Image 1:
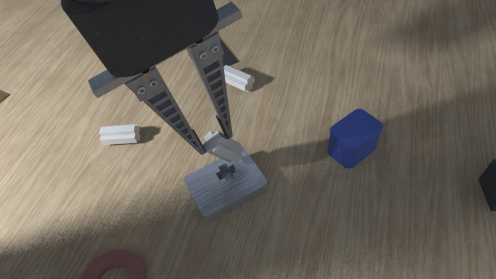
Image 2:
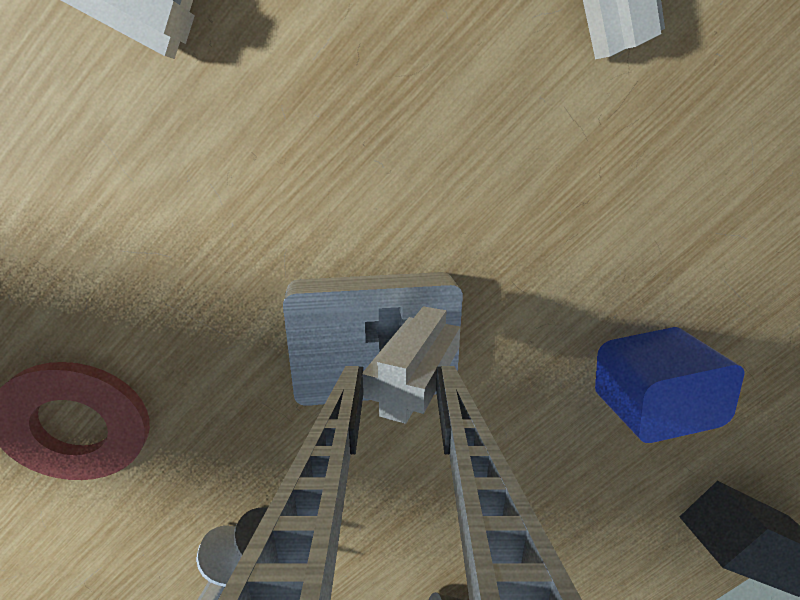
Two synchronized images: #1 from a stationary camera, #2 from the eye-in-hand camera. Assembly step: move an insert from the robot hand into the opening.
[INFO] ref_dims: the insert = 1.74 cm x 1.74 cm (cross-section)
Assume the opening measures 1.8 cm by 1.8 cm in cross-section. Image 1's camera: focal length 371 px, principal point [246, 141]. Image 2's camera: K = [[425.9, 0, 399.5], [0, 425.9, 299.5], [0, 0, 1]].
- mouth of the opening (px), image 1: [226, 172]
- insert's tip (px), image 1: [234, 152]
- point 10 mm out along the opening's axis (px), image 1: [225, 165]
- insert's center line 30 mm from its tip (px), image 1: [214, 142]
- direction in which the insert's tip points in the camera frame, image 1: [0.50, 0.29, 0.81]
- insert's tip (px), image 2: [433, 332]
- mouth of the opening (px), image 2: [390, 330]
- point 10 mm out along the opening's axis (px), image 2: [394, 344]
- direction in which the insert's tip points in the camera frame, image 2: [0.38, -0.40, 0.84]
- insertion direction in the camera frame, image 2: [-0.14, -0.40, 0.90]
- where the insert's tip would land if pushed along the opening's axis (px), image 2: [426, 314]
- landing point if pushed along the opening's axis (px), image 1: [236, 161]

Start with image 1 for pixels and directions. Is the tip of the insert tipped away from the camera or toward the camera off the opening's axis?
away

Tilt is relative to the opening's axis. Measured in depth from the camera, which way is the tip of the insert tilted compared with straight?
Away from the camera

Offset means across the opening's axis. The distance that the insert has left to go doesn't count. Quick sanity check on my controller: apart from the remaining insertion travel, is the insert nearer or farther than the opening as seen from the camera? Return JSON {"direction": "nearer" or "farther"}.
{"direction": "farther"}

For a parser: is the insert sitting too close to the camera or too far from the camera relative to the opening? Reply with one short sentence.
It is too far from the camera.

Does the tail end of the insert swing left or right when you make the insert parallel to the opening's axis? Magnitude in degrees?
right, 28.4°

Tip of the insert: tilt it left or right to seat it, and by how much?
Left by 28.4°

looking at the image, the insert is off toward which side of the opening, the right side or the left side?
the right side

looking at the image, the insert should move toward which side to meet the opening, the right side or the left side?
the left side

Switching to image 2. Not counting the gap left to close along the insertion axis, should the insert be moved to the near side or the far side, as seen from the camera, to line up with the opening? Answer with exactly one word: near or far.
far
